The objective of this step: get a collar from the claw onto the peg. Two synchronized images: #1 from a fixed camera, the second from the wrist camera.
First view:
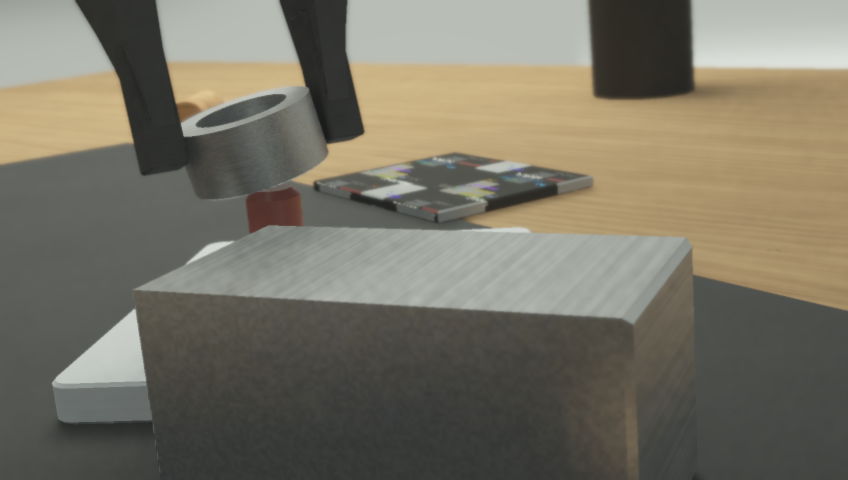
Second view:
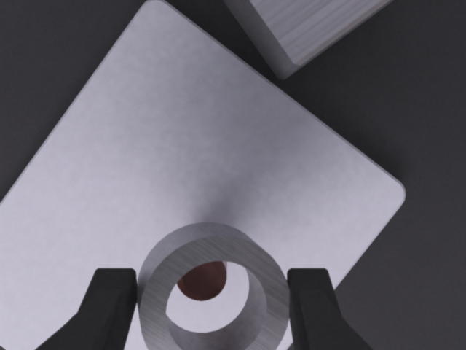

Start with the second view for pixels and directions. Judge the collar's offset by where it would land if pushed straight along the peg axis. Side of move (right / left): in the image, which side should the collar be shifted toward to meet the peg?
Left

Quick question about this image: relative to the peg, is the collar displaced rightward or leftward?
It's displaced rightward.

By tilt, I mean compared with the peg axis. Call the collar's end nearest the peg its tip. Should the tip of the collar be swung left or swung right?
It should be swung right.

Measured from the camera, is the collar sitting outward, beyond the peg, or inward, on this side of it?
Outward

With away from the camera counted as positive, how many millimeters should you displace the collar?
-1.4 mm

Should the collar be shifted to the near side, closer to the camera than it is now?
Yes
